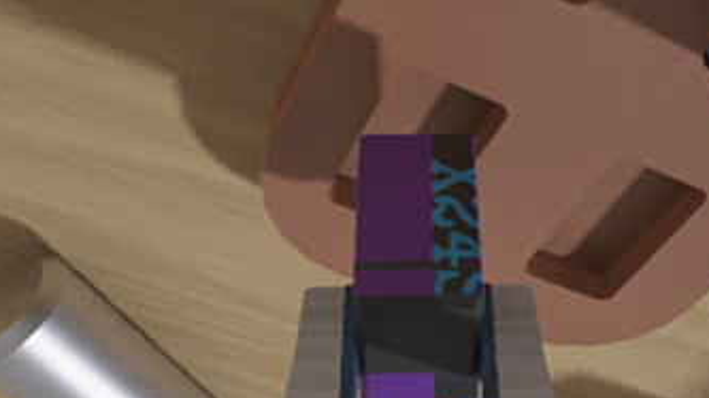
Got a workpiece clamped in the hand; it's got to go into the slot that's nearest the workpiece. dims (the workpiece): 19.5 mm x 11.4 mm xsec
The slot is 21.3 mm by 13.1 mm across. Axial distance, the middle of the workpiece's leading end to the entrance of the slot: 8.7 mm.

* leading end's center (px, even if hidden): [417, 200]
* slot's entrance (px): [413, 156]
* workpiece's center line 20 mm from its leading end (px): [418, 348]
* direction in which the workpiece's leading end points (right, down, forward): [0.00, -0.77, 0.64]
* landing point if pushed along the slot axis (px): [417, 147]

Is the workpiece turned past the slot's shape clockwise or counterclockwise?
counterclockwise

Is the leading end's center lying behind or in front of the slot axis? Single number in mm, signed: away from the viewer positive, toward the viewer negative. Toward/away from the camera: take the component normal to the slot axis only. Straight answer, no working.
-1.2

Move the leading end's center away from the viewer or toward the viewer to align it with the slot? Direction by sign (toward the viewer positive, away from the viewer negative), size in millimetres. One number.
-1.2

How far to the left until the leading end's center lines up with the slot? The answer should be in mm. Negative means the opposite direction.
+0.5

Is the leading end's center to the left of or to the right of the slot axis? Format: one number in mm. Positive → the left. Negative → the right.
-0.5
